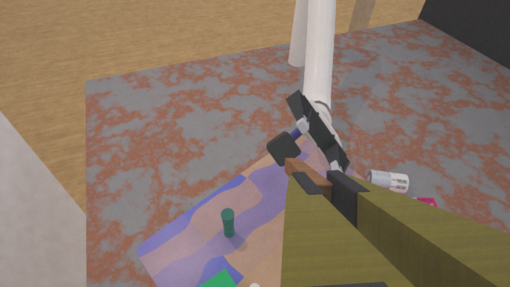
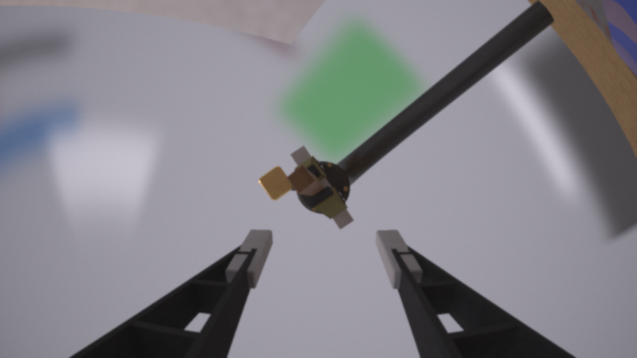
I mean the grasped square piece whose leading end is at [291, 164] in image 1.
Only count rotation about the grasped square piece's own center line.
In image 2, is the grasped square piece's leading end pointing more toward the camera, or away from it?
toward

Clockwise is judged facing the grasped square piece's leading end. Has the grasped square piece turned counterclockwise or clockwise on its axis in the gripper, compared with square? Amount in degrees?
counterclockwise, 5°

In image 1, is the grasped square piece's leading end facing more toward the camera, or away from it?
away
